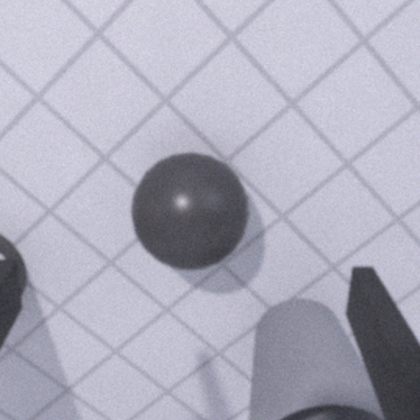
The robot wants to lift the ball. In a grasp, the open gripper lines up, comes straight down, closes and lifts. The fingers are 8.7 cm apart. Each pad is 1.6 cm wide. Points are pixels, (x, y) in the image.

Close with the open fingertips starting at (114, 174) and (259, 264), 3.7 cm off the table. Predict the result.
It's held firmly, and lifts cleanly.
